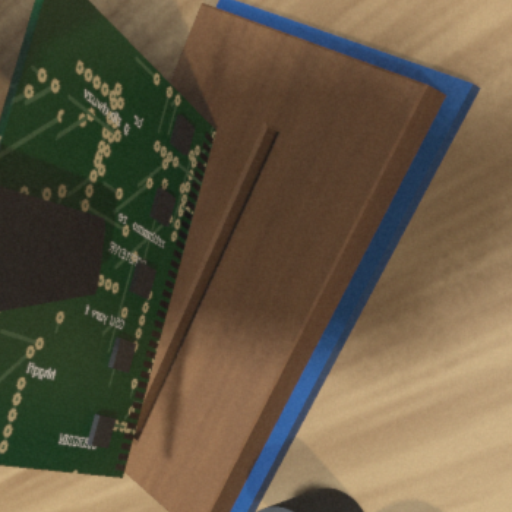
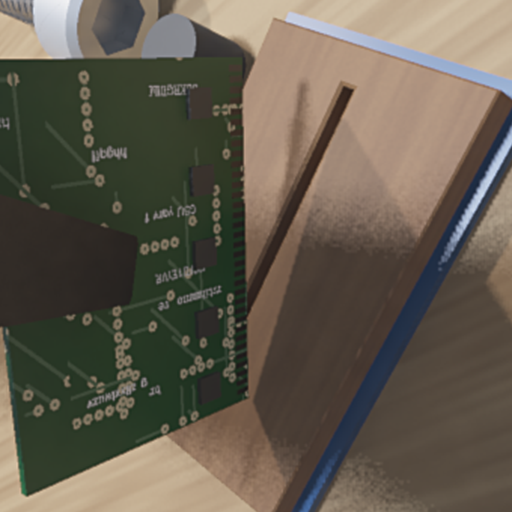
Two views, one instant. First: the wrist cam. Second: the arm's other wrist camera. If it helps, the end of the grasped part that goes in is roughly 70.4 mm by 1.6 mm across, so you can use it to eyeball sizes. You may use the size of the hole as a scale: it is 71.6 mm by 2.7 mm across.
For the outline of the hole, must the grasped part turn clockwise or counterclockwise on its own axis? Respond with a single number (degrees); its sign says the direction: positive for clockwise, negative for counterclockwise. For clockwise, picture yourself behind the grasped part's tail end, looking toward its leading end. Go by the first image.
19.9
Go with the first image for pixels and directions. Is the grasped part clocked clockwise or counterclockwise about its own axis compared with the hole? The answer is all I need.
Counterclockwise
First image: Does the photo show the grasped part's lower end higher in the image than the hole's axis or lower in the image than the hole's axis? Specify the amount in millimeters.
Lower, 1.3 mm
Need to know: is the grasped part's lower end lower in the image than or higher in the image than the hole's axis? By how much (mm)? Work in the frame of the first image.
Lower, 1.3 mm
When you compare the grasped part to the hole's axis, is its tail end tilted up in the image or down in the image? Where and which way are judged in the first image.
Up
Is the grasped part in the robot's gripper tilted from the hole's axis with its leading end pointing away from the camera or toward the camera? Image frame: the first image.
Away
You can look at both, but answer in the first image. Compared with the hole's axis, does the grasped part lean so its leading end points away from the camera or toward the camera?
Away
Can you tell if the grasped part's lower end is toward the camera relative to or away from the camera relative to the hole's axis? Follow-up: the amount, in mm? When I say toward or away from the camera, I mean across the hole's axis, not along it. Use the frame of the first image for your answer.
Toward, 0.5 mm
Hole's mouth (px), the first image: (196, 294)
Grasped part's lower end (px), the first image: (167, 300)
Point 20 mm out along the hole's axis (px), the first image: (135, 292)
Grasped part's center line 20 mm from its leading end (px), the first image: (116, 273)
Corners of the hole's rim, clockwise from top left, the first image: (265, 128), (276, 133), (136, 440), (127, 432)
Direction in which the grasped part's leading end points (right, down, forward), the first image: [0.51, 0.23, 0.83]
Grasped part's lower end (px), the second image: (243, 238)
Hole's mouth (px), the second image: (272, 248)
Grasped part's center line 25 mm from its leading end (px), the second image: (153, 259)
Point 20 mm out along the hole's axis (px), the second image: (219, 240)
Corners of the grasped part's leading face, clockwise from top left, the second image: (236, 65), (243, 64), (249, 391), (243, 390)
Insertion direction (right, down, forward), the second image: [0.66, 0.00, 0.75]
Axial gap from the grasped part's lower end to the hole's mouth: 10.6 mm
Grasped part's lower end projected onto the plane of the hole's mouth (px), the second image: (270, 242)
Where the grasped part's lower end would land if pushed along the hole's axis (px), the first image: (198, 300)
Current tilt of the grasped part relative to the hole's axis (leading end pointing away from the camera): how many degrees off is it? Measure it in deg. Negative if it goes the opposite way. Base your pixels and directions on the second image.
-6.9
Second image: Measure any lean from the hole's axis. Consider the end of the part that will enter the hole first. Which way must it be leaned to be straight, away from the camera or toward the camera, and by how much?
Away from the camera, 6.9°
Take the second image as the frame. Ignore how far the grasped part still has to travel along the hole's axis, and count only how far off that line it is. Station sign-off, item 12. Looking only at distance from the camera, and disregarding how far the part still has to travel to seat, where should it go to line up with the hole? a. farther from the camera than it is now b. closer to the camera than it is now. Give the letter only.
b
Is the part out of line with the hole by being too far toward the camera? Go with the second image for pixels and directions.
No
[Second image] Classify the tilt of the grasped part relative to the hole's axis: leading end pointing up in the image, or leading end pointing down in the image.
Up
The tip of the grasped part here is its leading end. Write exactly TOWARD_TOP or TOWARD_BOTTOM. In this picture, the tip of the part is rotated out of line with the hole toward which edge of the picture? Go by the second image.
TOWARD_TOP
